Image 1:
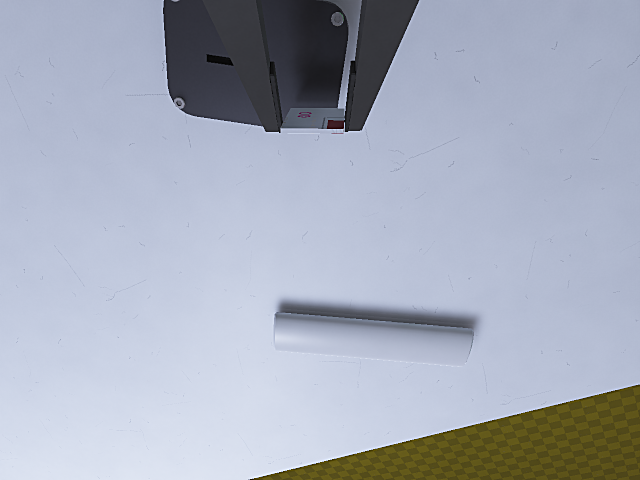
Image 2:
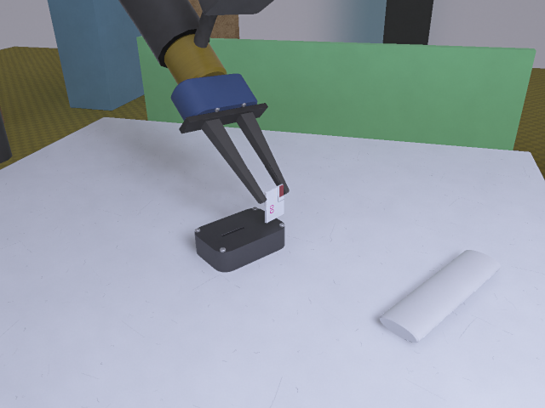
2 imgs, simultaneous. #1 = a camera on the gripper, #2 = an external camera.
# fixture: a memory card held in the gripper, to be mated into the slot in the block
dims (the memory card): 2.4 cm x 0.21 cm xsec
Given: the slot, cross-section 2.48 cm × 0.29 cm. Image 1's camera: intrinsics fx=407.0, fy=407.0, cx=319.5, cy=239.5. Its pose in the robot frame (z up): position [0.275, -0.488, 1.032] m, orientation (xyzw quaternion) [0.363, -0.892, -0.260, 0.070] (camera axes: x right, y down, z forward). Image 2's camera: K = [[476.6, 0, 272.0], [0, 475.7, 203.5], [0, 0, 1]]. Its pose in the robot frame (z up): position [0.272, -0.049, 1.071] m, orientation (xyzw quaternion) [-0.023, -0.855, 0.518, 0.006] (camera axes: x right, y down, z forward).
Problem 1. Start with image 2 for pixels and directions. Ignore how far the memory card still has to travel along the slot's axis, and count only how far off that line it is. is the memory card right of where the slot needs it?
yes
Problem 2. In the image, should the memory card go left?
Yes
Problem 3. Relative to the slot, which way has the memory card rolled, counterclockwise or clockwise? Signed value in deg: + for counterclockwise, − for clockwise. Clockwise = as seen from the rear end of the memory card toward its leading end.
8
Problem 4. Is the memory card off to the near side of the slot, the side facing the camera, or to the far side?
far
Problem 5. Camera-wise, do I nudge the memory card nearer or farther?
nearer
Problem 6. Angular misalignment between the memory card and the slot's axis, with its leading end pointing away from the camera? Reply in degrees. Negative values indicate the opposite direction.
0
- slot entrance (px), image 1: (234, 62)
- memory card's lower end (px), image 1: (317, 110)
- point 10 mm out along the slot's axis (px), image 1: (228, 65)
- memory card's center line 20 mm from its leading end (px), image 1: (314, 122)
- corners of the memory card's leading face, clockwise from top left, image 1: (290, 107), (344, 108), (344, 113), (291, 112)
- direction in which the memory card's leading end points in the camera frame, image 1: [0.06, -0.51, 0.85]
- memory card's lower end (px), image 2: (274, 218)
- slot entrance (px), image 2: (233, 231)
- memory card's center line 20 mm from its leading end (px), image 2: (274, 199)
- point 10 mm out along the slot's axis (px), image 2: (232, 222)
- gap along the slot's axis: 6.4 mm
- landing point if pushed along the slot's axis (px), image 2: (274, 223)
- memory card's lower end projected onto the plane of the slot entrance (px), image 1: (318, 107)
